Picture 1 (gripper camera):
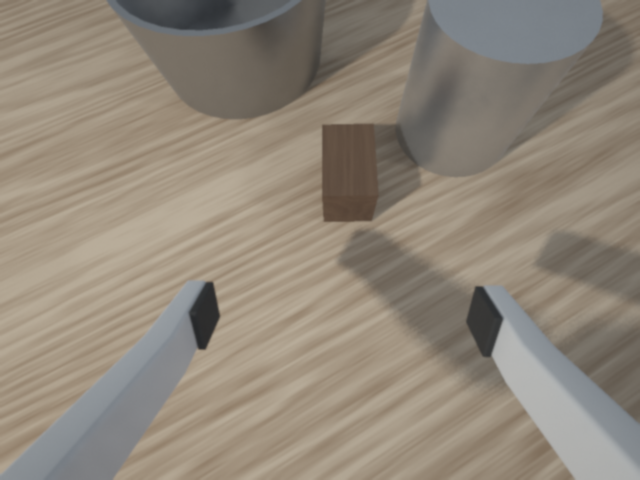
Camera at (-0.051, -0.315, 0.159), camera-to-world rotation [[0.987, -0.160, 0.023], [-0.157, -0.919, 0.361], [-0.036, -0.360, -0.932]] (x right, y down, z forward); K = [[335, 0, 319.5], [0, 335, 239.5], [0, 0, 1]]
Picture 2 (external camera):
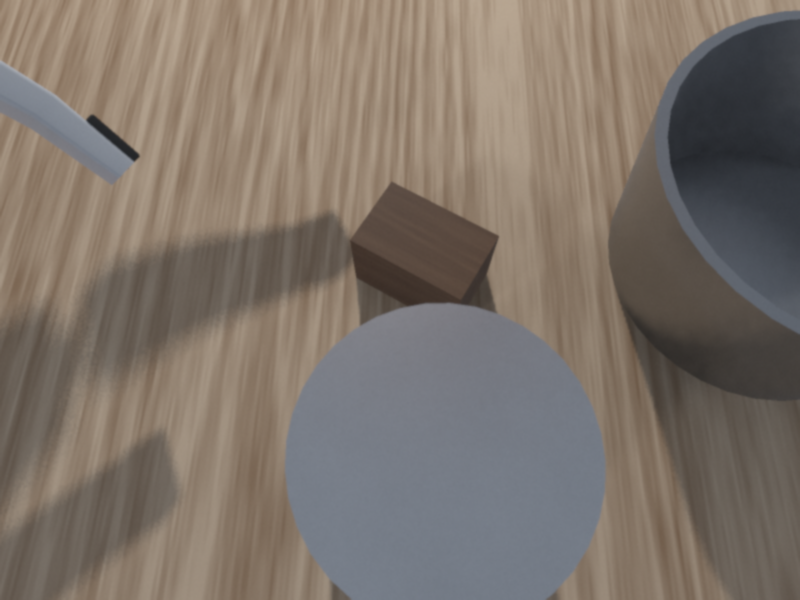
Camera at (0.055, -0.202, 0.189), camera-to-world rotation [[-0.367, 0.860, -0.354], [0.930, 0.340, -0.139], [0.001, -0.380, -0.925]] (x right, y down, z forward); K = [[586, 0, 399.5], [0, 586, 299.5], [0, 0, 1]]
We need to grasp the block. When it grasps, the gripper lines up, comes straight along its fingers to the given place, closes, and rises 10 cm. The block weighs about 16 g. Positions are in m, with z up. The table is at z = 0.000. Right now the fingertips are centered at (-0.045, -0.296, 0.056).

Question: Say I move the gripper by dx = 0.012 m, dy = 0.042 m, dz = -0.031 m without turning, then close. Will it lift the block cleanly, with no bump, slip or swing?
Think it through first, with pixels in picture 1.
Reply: Open fingertips: (261, 214) and (437, 215)
Their height above the table: 0.026 m
Way in: clear.
Between the pads: nothing. They close 0.005 m short of it.
Answer: No.

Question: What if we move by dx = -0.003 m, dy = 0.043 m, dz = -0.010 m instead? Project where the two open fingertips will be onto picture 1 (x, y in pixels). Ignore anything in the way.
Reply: (213, 195) and (414, 196)

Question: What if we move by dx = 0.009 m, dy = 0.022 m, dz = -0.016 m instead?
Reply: (253, 246) and (459, 248)
